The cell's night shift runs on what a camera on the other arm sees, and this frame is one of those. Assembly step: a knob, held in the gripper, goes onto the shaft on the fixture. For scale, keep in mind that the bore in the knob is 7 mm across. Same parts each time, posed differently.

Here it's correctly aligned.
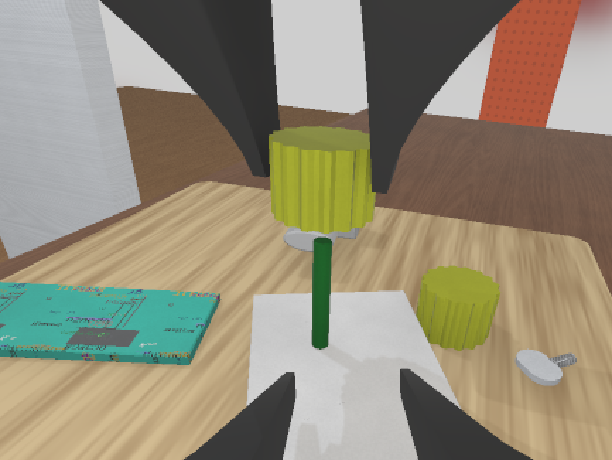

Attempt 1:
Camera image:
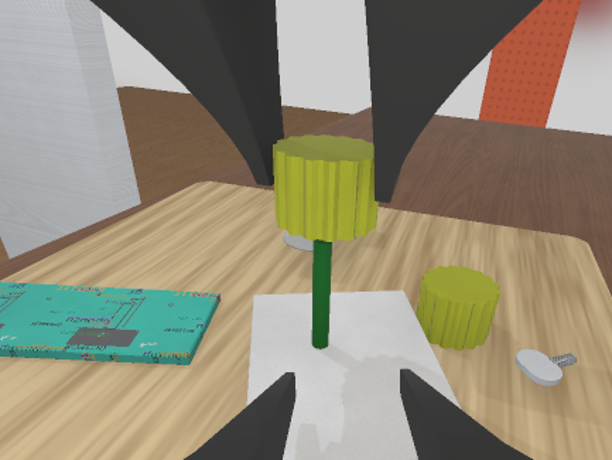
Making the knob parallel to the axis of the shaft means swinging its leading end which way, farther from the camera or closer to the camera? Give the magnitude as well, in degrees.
0 deg
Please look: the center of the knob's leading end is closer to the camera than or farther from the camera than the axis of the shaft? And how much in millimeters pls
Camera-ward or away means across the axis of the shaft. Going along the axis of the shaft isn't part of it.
closer, 0.4 mm
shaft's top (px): x=322, y=240

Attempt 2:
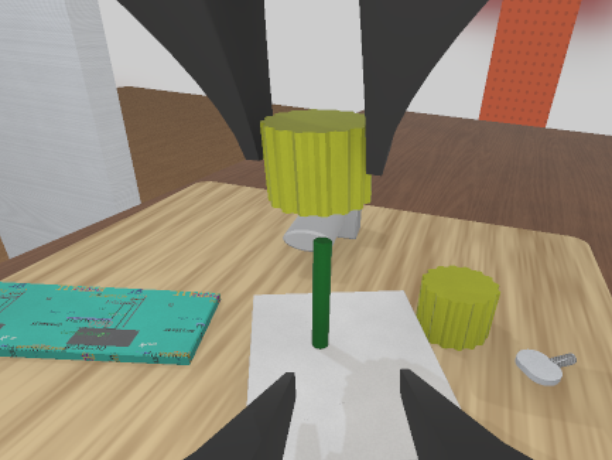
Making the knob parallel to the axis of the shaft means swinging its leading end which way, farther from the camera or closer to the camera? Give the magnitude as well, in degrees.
closer, 1 deg
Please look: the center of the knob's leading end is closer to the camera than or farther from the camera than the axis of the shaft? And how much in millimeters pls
farther, 1.4 mm
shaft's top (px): x=322, y=240
